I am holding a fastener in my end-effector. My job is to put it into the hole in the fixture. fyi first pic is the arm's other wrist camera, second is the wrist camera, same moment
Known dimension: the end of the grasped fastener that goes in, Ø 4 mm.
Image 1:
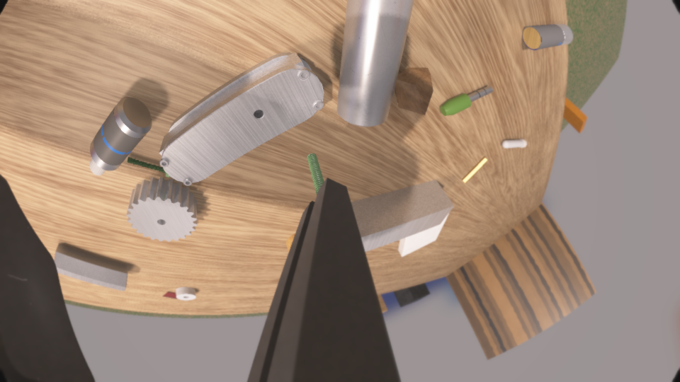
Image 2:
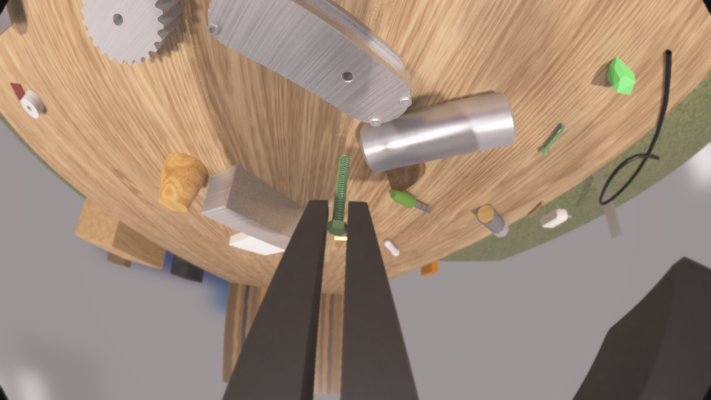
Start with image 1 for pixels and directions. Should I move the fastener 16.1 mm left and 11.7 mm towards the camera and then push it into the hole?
Not yet. Tilt the fastener's tail end 5° right, pivoting on its leading end. Then make that move, and push it straight in.
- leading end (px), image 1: (311, 156)
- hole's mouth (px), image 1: (258, 114)
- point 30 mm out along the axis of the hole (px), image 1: (267, 158)
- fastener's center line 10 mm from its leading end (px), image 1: (316, 174)
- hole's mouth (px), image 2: (347, 77)
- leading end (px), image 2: (344, 158)
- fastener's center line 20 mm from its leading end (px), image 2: (339, 204)
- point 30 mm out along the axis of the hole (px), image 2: (343, 135)
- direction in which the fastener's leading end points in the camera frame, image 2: [0.07, -0.86, 0.50]
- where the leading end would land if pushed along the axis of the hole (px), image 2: (347, 113)
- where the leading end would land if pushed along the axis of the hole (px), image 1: (298, 123)
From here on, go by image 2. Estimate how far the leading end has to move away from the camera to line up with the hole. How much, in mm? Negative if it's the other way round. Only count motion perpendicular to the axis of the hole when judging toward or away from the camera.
-19.9
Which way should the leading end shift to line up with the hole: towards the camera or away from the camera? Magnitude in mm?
19.9 mm towards
